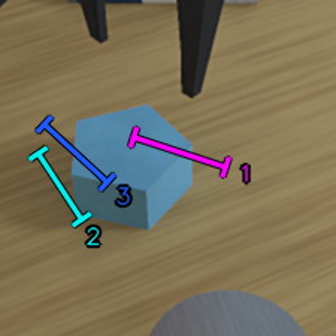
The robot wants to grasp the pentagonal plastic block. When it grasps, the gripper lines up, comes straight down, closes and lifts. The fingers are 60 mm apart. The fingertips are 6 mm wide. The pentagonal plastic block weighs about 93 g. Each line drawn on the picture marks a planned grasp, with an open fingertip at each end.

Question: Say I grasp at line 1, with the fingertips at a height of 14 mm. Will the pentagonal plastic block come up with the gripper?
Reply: No
